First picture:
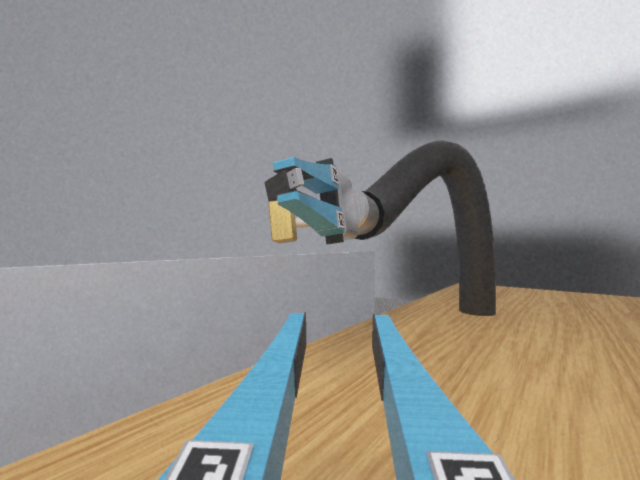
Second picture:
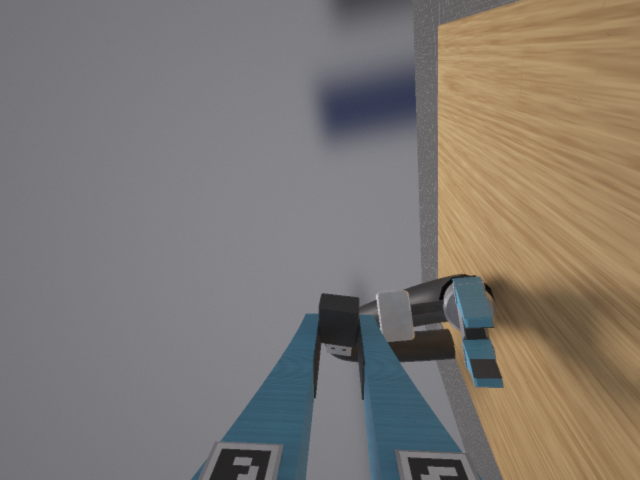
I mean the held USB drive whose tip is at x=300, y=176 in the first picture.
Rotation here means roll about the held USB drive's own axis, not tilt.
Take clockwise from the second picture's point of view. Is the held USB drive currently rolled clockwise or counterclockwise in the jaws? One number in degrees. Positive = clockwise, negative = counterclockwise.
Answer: 7
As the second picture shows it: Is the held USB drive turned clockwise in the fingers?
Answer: Yes
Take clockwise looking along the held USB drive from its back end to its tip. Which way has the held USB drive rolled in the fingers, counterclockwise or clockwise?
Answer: Clockwise
